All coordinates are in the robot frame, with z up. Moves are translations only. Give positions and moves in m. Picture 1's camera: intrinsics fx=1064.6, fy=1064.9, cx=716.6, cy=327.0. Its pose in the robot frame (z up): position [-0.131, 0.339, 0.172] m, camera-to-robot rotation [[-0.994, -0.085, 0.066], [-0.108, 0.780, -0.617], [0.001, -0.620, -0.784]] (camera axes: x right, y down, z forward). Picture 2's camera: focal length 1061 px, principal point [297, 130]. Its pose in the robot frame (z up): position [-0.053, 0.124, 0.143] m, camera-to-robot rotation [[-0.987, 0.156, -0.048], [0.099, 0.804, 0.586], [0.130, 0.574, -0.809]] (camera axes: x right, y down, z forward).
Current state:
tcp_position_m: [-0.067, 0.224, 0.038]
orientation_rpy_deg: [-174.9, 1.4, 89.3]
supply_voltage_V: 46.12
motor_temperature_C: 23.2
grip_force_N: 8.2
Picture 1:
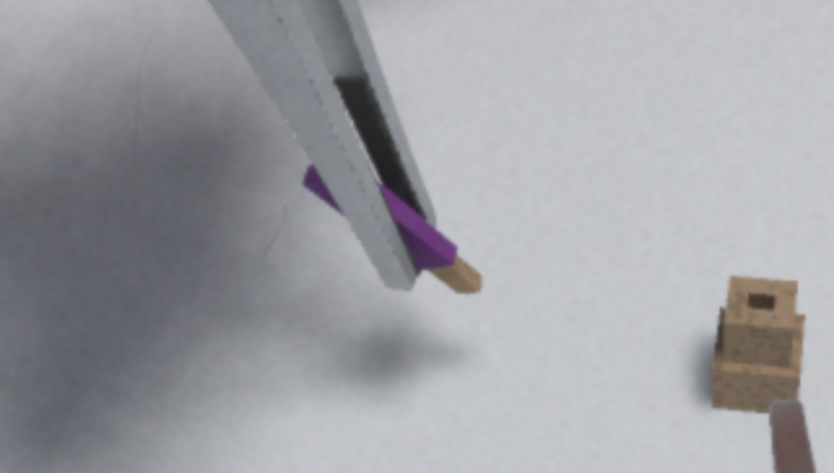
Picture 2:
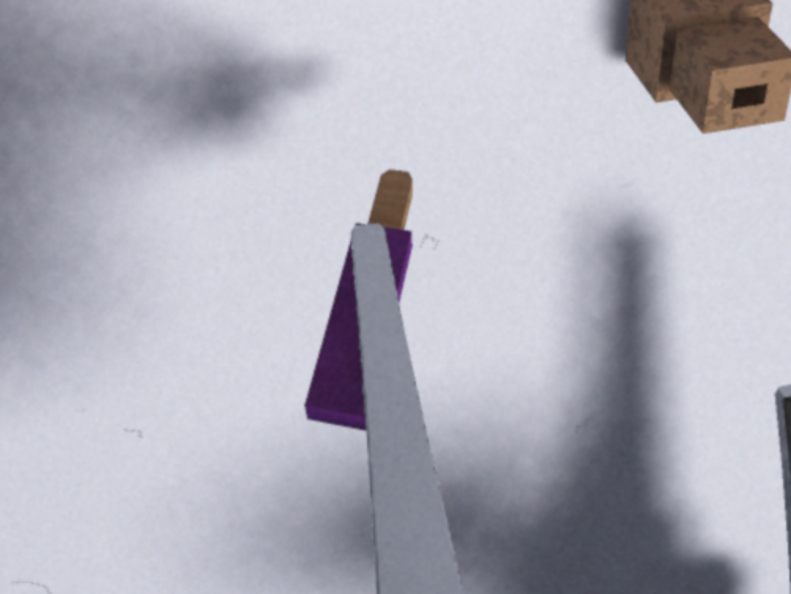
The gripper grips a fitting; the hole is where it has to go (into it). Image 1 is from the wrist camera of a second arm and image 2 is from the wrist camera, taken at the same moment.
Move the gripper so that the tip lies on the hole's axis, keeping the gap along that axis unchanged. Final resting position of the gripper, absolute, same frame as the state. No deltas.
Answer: [-0.119, 0.221, 0.038]
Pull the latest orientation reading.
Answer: [-174.9, 1.4, 89.3]
